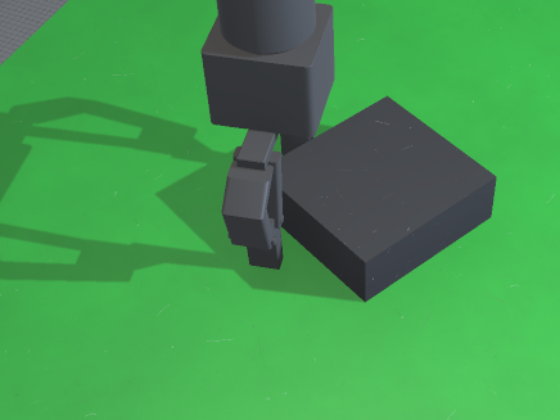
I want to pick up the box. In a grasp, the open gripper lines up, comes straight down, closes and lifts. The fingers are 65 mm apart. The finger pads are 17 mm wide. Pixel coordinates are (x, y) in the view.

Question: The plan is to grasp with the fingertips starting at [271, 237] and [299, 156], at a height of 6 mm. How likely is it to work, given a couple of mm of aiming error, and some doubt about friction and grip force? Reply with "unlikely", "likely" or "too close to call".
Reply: unlikely
